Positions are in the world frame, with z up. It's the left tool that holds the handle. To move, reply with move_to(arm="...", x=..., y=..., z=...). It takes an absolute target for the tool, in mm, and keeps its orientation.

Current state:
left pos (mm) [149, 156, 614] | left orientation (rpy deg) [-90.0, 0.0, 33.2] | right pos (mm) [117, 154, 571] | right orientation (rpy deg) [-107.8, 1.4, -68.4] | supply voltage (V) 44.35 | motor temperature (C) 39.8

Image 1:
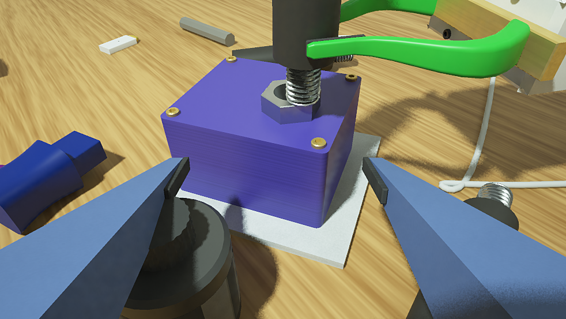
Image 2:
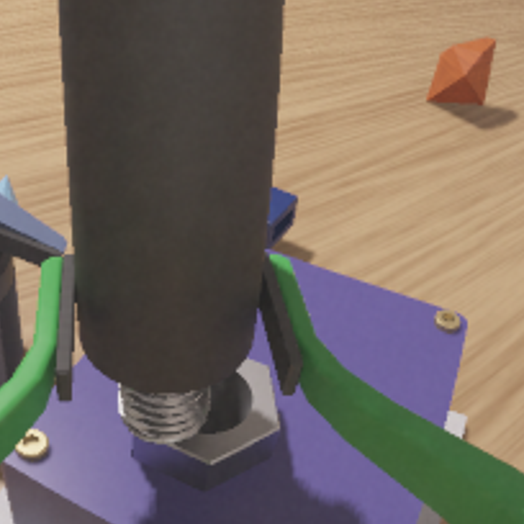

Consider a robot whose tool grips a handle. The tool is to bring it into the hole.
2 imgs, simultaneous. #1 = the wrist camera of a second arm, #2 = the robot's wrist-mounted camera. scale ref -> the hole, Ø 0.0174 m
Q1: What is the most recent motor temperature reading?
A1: 39.8 C

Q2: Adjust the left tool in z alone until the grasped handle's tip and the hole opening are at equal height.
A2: move_to(arm="left", x=149, y=156, z=614)

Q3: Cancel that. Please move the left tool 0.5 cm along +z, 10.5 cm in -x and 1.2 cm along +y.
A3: move_to(arm="left", x=44, y=168, z=619)
